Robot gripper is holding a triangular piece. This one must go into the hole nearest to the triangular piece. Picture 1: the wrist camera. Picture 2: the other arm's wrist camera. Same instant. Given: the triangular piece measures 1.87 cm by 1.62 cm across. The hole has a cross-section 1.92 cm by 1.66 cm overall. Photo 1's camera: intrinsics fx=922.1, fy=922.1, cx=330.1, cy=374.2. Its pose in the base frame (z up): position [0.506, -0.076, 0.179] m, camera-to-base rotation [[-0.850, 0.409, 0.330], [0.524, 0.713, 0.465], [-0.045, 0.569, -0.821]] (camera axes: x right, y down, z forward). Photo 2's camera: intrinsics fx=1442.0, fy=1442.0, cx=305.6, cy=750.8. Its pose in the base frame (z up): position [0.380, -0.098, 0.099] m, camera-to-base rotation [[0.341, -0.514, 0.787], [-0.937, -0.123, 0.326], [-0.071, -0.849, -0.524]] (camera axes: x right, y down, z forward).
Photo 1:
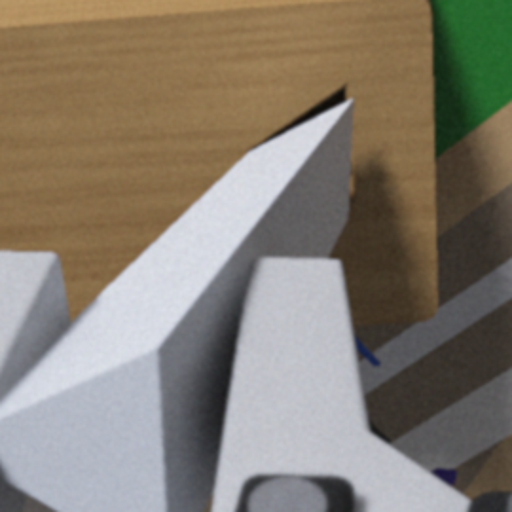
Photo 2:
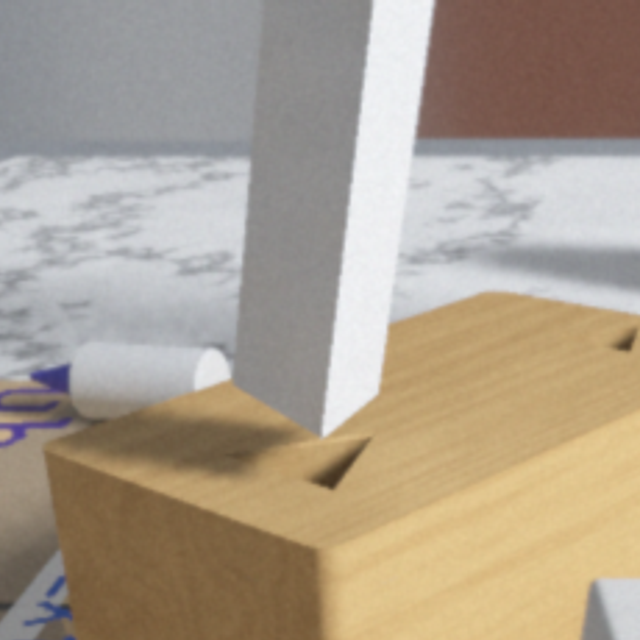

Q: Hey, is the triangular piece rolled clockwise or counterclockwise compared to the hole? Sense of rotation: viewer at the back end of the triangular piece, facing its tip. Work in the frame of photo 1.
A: clockwise
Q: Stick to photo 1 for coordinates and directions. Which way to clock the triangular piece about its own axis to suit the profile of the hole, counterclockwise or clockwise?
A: counterclockwise
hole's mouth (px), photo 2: (311, 457)
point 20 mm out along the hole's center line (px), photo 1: (308, 198)
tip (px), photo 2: (310, 404)
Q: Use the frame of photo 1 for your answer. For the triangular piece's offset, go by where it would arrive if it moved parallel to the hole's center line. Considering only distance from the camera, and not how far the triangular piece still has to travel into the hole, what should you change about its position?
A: Move it farther from the camera
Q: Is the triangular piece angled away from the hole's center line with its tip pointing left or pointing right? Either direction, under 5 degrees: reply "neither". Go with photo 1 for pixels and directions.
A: right
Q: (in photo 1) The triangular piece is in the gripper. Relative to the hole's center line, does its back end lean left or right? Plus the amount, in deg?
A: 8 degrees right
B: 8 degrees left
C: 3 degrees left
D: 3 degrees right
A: B
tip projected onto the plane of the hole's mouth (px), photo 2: (314, 461)
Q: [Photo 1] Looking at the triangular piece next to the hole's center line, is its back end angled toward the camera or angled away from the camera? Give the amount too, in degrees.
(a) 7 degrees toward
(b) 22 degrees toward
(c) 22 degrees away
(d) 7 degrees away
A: a
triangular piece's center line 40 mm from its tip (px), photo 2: (351, 49)
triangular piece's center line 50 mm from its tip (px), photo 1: (236, 264)
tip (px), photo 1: (316, 157)
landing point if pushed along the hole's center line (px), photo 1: (319, 140)
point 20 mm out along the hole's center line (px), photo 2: (299, 298)
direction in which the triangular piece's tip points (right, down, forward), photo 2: [-0.11, 0.83, 0.55]
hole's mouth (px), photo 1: (316, 148)
